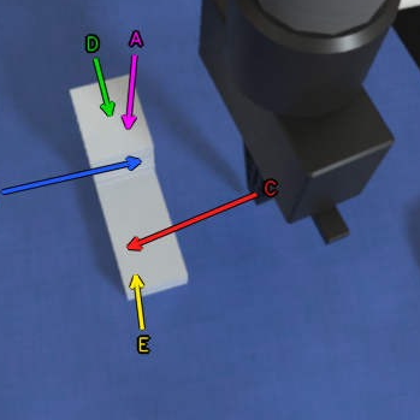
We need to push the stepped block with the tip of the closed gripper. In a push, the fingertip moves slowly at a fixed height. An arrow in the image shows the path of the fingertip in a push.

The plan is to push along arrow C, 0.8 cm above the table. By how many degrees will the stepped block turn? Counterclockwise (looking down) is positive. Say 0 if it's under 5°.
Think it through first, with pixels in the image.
The push goes from (255, 194) to (129, 247).
In the image, it goes mostly left.
The center of mass is at (123, 168). Projected to the push's height, it's at (124, 176).
The push's line passes below the center of mass.
Pushing left, below the center of mass, turns it clockwise.
Answer: -27
